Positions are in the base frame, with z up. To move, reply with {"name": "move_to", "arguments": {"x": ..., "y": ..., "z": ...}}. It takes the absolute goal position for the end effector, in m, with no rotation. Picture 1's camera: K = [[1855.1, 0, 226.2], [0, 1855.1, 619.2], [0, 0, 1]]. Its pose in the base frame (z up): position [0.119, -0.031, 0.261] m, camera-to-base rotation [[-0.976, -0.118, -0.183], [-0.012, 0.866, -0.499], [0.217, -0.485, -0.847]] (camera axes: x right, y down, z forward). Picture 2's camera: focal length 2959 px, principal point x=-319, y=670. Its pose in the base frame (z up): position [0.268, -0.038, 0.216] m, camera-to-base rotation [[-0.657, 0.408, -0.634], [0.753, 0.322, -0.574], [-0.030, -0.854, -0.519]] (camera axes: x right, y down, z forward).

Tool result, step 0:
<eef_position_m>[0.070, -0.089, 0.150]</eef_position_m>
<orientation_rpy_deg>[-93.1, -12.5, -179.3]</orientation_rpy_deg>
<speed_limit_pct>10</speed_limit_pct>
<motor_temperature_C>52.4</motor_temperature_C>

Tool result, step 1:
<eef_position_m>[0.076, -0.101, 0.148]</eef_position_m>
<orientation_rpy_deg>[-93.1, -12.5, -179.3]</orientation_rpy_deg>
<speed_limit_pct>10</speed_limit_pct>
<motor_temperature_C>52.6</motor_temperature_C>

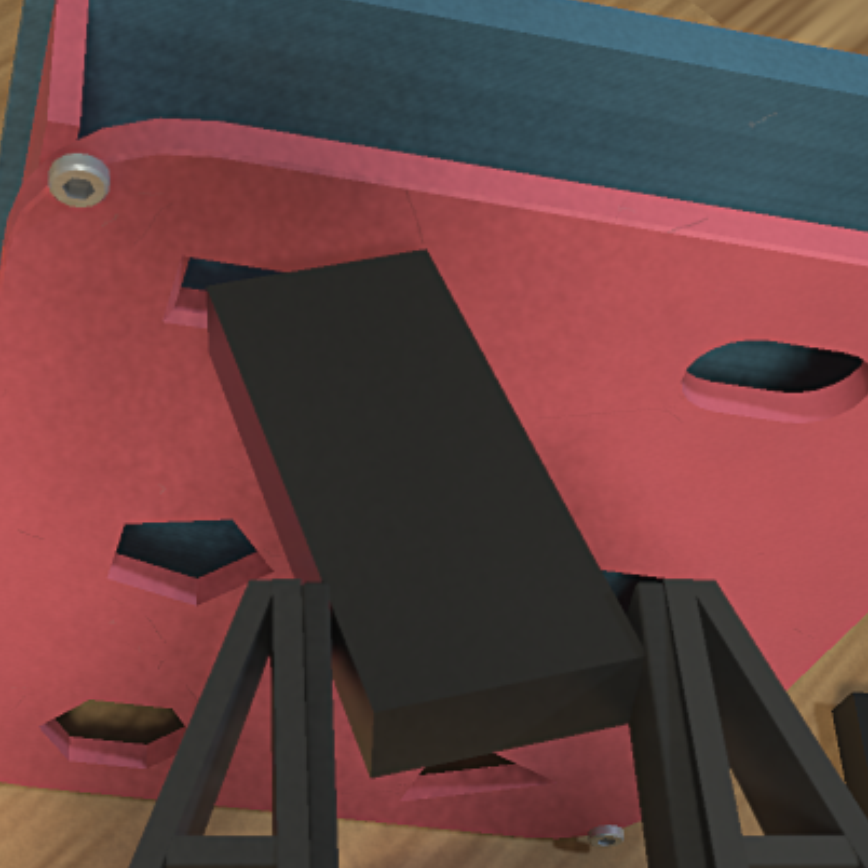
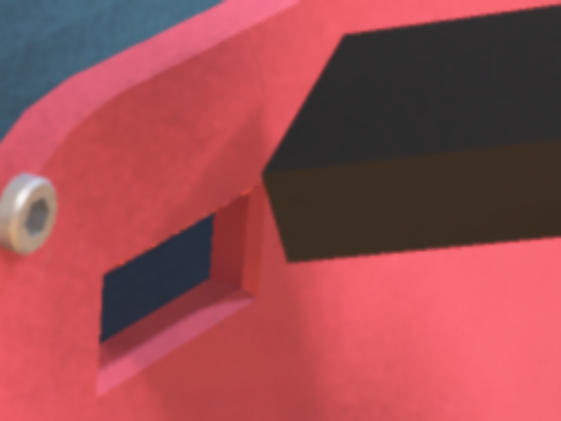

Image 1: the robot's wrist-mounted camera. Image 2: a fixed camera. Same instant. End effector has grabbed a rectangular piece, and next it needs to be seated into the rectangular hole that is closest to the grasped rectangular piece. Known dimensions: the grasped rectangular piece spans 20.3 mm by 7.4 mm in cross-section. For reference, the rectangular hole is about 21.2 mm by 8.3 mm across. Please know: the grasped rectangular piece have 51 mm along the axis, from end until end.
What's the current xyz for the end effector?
[0.076, -0.101, 0.148]
